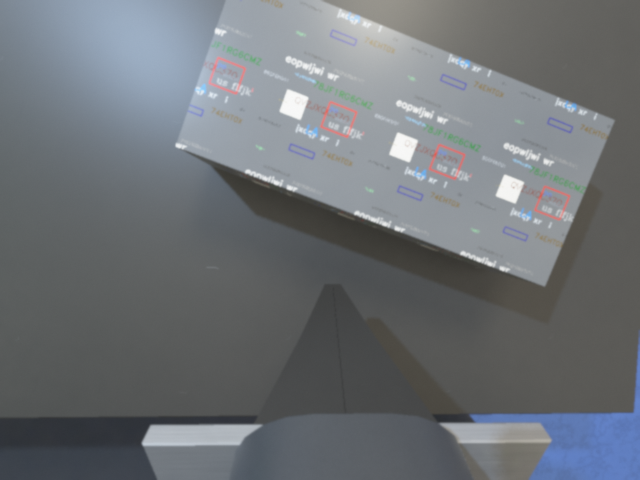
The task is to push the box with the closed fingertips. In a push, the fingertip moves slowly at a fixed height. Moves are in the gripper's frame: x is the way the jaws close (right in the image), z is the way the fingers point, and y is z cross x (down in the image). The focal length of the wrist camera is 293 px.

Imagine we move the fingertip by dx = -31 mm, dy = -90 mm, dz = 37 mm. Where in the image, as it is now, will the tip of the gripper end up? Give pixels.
(279, 122)

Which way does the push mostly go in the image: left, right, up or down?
up

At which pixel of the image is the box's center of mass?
(385, 145)

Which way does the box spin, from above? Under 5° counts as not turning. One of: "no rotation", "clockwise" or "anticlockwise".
clockwise

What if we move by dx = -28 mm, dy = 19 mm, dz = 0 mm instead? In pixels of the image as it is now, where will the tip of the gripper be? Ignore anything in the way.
(285, 316)

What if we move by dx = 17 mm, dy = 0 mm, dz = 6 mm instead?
(360, 285)
